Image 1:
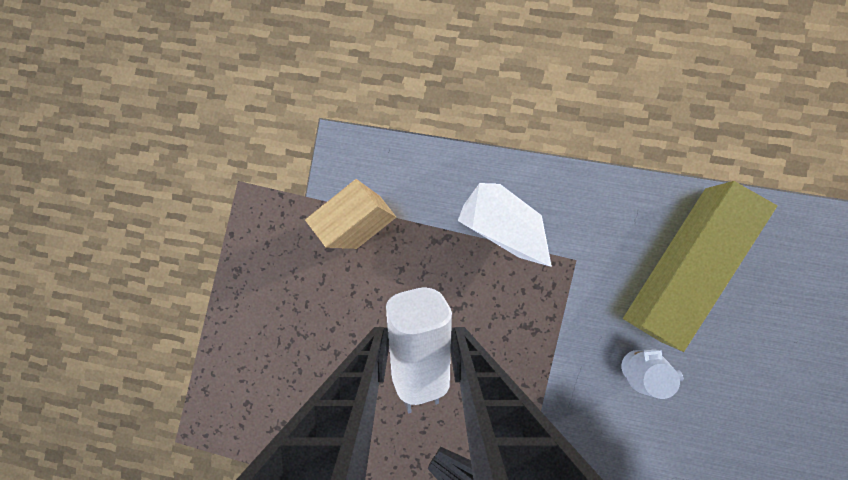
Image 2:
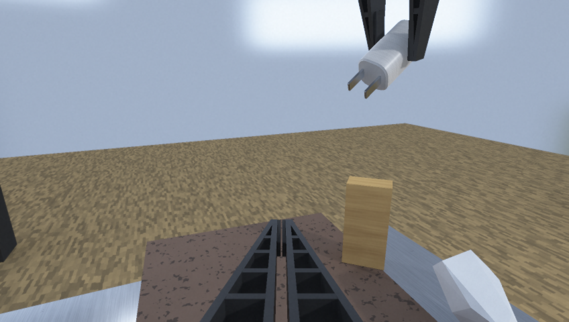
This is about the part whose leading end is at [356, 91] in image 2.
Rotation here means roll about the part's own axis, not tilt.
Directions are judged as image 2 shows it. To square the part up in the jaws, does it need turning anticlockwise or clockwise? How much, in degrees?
anticlockwise, 20 degrees

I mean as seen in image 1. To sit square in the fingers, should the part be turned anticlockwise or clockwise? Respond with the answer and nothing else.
clockwise

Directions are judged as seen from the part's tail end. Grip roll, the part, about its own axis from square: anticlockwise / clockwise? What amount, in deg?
anticlockwise, 20 degrees

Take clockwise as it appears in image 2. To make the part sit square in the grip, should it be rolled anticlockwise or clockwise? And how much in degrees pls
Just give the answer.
anticlockwise, 20 degrees
